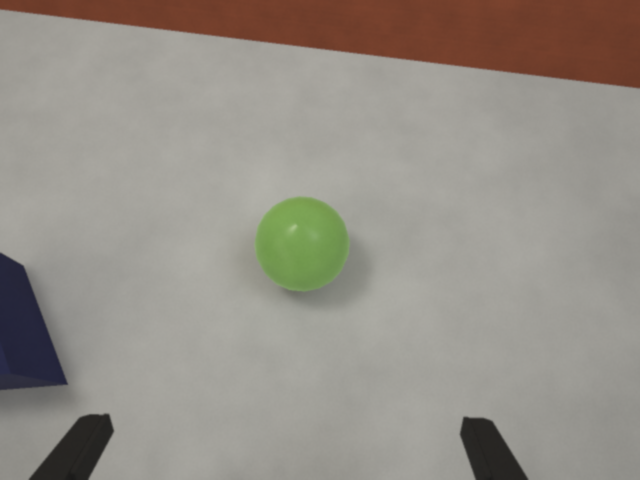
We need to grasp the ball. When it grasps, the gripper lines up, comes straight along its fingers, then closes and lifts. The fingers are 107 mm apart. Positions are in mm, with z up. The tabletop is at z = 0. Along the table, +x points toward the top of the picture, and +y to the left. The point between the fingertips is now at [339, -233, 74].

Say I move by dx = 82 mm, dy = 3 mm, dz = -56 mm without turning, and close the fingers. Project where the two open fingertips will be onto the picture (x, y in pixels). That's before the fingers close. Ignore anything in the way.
[188, 249] and [397, 251]

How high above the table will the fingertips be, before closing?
18 mm

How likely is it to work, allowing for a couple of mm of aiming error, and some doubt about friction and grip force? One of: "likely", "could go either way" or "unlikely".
likely
